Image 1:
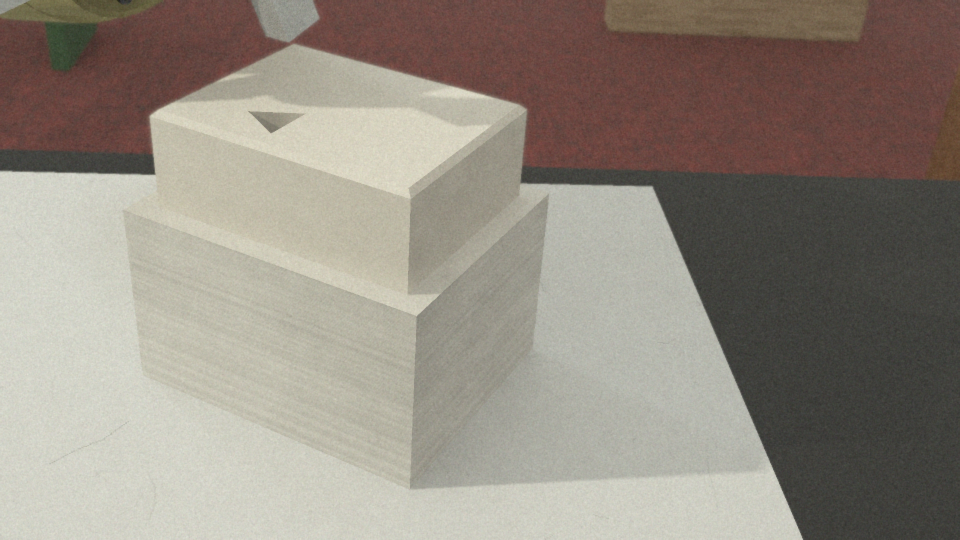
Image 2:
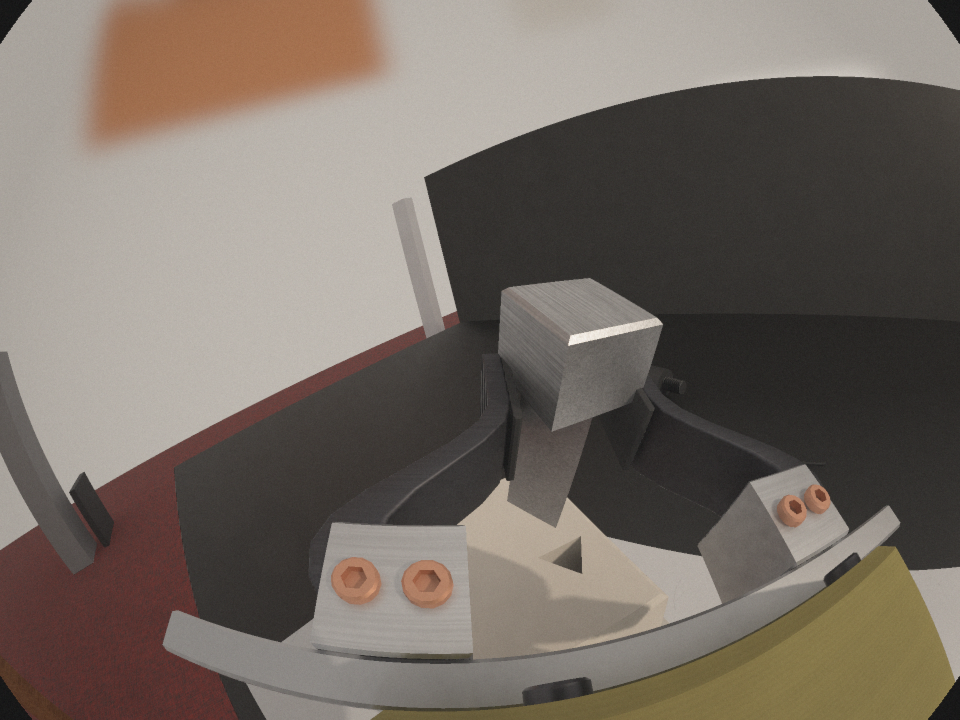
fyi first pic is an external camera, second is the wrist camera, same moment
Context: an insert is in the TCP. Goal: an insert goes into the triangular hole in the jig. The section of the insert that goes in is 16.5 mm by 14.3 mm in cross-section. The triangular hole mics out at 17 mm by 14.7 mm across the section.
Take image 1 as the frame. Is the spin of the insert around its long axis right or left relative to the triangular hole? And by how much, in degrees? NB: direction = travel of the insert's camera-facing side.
right, 2°
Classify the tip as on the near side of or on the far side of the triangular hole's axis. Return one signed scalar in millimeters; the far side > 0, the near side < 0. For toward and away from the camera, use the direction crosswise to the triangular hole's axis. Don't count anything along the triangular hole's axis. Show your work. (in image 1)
Image 1: tip at (291, 32), triangular hole at (275, 119)
Image 2: tip at (539, 503), triangular hole at (566, 555)
Let g be the gap along the axis, d the offset away from image 1's camera, and s the offset to the right in image 1
s ≈ 5.4 mm
In image 1 it looks 24.4 mm out along the axis: 0.91 g + 0.42 d = 24.4
In image 2 it looks 16.6 mm out along the axis: 0.63 g - 0.68 d + 0.37 s = 16.6
Solving: g = 25.7 mm, d = 2.4 mm
So: 2.4
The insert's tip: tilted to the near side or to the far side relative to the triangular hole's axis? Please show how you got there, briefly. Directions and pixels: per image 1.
If it were straight, the insert would be seen about 70° from end-on
It's seen about 76° from end-on
Its back end leans 76 - 70 = 6° to the far side, so its tip points to the near side
So: near side
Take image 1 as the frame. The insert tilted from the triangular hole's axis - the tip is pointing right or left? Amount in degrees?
right, 20°
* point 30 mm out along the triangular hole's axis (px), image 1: (271, 20)
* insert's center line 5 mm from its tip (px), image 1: (284, 15)
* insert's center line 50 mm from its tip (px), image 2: (572, 359)
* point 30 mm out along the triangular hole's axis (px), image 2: (557, 490)
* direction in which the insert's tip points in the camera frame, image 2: [-0.02, 0.84, 0.55]
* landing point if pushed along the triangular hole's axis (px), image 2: (549, 557)
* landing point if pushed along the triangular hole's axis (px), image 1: (293, 115)
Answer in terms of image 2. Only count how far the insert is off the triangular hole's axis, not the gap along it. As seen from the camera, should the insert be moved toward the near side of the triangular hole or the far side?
near
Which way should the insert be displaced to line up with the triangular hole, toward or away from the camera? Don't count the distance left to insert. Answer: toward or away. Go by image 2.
toward
